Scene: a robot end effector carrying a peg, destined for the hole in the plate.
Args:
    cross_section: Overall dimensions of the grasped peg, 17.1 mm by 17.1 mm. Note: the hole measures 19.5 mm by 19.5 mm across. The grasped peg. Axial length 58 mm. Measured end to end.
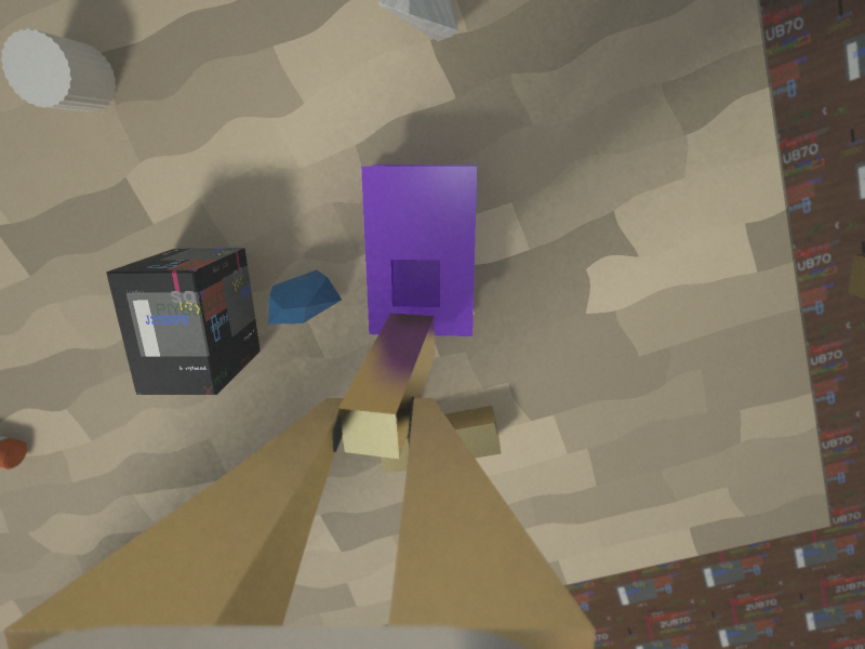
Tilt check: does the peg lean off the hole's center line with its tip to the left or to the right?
Right

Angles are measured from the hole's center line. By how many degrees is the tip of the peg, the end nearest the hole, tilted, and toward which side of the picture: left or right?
4.2° to the right

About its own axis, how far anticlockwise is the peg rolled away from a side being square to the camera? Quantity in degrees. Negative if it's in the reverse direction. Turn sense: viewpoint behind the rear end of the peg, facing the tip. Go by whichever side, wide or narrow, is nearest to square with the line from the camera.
22.5

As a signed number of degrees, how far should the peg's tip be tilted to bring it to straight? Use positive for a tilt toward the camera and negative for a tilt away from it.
-12.8°

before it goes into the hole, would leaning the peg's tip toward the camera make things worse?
yes

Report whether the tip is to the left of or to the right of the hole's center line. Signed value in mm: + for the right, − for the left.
4.8

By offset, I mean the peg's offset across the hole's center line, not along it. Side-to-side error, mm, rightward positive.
4.8 mm

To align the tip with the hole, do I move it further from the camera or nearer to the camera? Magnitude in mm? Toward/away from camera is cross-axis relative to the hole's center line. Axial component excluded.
Nearer, 16.0 mm

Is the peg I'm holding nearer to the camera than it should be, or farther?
It's farther than it should be.

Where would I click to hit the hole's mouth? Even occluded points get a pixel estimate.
[415, 283]

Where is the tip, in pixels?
[413, 333]

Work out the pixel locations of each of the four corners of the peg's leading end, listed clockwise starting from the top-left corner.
[390, 312], [434, 316], [435, 353], [393, 350]

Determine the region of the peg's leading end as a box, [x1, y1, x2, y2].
[390, 312, 435, 353]

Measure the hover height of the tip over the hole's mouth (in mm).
12.7 mm

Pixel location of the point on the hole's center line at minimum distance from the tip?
[412, 292]

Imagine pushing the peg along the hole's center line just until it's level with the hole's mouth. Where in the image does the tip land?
[415, 323]
